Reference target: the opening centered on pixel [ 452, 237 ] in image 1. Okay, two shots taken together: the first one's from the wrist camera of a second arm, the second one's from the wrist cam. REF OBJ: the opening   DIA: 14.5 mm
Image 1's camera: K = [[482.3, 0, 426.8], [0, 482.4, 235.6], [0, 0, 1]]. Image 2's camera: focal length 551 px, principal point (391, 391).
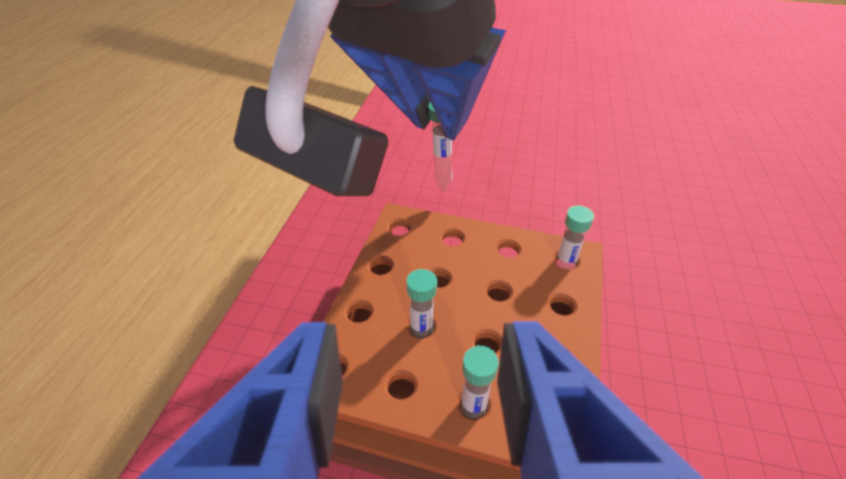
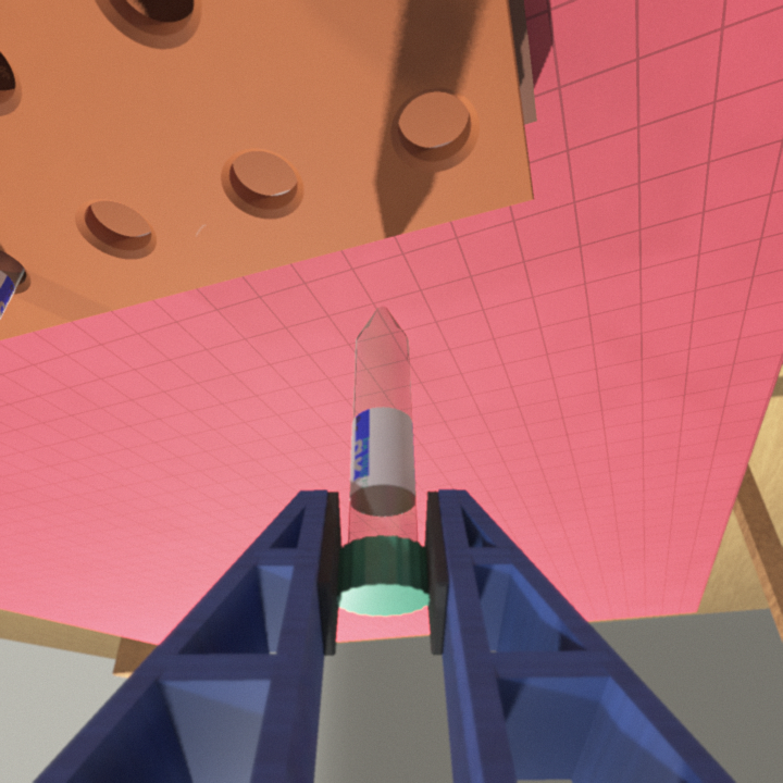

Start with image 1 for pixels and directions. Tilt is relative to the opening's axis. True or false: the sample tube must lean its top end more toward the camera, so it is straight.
False
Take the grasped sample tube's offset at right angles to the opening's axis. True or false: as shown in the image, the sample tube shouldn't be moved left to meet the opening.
True
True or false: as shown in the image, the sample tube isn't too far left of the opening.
False
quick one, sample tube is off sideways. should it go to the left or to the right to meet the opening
to the right
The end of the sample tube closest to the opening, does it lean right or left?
It leans right.
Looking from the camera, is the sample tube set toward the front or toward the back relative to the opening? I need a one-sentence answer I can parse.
It is set toward the back.
